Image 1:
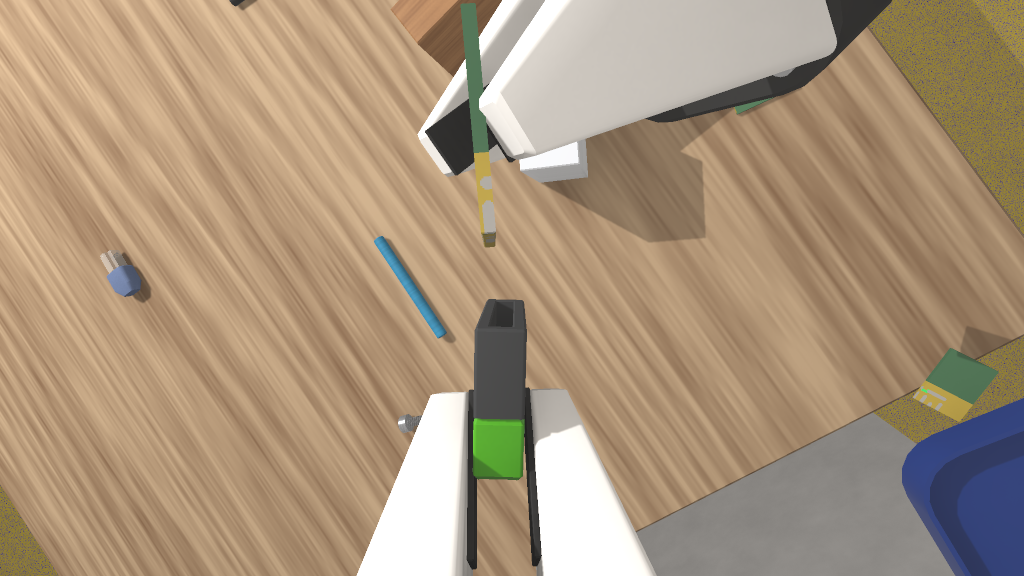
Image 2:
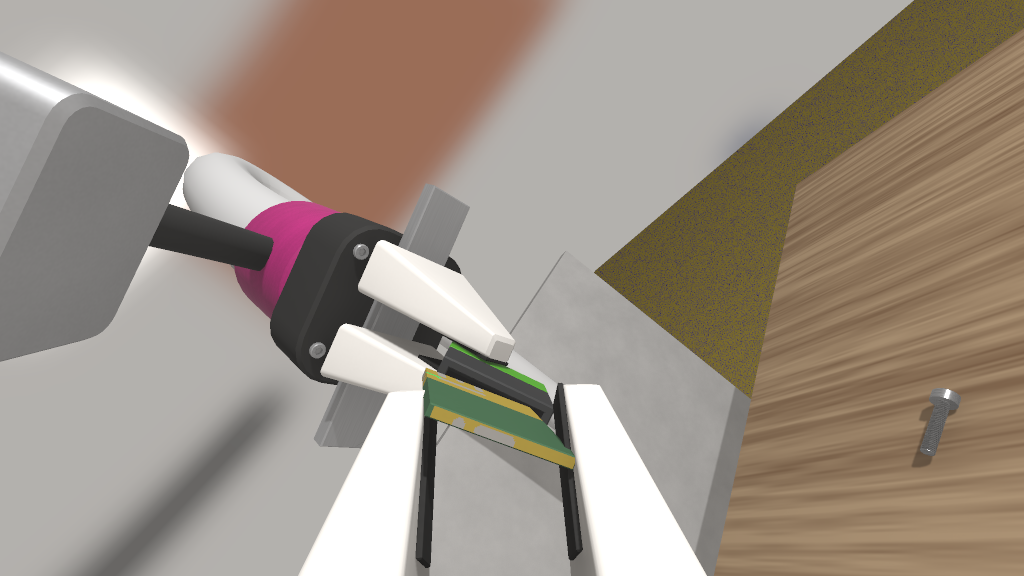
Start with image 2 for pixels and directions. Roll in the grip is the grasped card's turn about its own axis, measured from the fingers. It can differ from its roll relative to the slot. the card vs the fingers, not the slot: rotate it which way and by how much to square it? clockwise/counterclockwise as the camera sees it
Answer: counterclockwise, 25°

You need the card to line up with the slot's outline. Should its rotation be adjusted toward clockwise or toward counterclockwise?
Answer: It should be adjusted toward clockwise.

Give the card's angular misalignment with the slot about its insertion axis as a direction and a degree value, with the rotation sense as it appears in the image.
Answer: anticlockwise 3 deg

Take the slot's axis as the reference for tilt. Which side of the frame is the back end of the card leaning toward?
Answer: Right

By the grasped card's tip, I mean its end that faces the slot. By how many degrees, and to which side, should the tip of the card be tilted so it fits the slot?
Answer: 9° to the right

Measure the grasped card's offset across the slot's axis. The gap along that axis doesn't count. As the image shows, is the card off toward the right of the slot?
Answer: No

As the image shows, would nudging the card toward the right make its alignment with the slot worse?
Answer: No

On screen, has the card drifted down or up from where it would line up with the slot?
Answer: Up

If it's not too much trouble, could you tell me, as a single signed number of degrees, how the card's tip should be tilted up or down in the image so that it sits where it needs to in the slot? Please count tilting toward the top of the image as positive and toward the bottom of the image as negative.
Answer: +3°
